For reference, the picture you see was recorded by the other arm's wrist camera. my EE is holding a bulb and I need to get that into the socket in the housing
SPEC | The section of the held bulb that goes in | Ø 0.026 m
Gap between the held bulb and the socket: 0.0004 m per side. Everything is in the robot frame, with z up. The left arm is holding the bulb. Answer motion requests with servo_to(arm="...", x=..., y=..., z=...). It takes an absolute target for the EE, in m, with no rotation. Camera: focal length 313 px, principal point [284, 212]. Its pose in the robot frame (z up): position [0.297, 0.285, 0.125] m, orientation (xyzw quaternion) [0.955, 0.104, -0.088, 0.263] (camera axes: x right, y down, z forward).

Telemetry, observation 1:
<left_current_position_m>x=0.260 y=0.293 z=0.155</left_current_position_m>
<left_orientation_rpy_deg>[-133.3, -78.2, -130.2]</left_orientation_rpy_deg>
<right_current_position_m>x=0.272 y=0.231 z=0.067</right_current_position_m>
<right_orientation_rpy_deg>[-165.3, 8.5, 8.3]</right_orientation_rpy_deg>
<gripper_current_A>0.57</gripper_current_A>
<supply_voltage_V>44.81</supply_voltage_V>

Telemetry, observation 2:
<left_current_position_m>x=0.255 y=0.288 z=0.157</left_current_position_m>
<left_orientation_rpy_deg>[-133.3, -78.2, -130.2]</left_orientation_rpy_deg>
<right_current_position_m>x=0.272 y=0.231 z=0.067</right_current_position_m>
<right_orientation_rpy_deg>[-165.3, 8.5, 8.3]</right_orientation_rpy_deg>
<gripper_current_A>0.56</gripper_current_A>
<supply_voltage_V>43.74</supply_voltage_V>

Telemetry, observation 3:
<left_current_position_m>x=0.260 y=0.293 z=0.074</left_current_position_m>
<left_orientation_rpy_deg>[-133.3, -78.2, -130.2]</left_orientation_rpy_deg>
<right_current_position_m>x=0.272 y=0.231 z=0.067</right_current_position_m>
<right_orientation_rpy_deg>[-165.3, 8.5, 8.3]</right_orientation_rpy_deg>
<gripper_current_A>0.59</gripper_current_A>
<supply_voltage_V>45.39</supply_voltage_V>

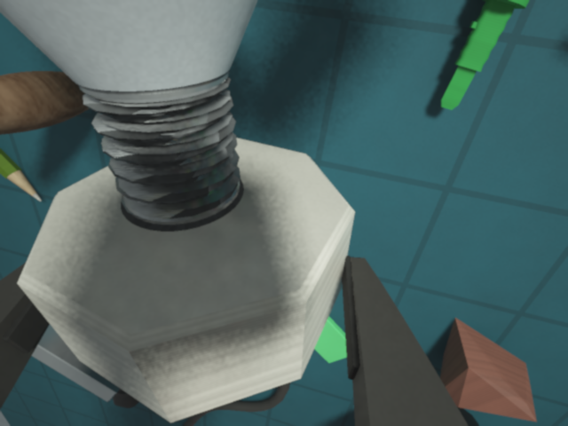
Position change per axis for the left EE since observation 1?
x=0.000 y=0.000 z=-0.081

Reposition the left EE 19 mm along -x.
servo_to(arm="left", x=0.241, y=0.293, z=0.074)

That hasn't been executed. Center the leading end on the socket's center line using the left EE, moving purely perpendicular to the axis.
servo_to(arm="left", x=0.260, y=0.293, z=0.074)
